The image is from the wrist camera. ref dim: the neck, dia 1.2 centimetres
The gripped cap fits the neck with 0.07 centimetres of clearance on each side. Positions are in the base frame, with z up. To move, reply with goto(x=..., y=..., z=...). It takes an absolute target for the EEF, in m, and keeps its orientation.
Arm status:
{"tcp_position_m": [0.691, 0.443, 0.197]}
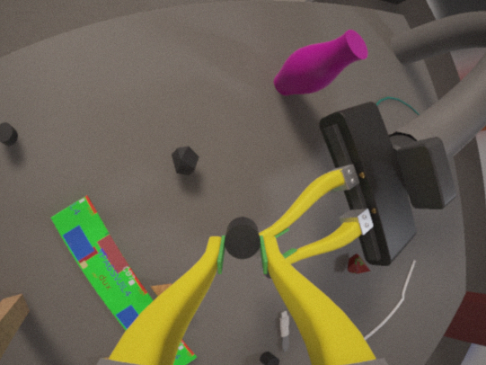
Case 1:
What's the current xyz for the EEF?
[0.691, 0.443, 0.197]
